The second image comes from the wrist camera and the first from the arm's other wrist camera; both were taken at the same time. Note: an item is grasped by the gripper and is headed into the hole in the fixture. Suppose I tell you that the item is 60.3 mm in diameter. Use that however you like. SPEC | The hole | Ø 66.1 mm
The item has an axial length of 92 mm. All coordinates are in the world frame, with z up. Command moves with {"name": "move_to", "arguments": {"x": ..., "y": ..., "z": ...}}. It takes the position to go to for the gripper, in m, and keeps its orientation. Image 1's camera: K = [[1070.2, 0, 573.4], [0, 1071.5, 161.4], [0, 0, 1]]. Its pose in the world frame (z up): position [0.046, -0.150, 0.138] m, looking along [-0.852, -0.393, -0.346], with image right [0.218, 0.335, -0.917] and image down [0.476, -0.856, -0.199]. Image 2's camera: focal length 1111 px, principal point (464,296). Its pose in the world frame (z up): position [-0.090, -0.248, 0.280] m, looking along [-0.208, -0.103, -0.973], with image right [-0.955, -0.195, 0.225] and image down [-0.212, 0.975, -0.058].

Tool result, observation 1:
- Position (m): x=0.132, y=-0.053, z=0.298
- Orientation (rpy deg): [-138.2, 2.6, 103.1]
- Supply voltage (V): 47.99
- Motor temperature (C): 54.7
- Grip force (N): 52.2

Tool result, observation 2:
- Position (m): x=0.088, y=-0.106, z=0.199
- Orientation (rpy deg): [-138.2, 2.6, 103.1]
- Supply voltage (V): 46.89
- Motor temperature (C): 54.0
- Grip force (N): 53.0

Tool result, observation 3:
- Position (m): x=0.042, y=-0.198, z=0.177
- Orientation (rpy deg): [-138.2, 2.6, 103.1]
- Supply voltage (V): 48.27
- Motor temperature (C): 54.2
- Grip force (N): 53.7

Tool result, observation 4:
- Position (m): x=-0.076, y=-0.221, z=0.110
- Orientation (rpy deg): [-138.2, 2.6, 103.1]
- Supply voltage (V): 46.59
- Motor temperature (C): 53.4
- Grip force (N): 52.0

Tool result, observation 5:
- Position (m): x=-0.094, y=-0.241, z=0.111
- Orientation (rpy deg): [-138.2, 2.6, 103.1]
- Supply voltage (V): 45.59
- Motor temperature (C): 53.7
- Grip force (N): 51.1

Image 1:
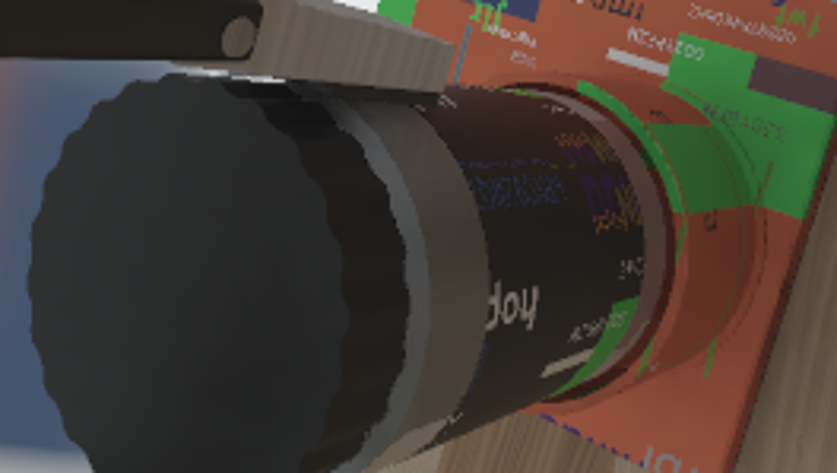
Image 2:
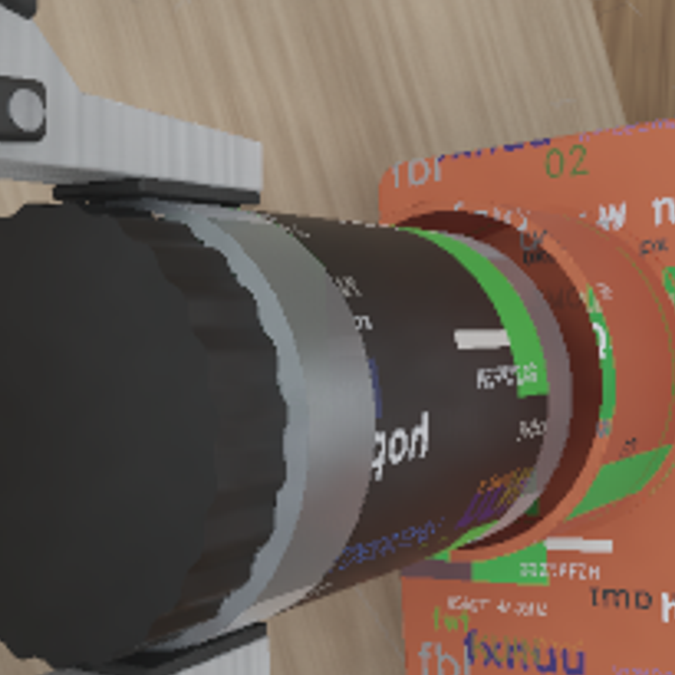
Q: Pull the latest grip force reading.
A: 51.1 N

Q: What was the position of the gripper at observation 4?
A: x=-0.076, y=-0.221, z=0.110
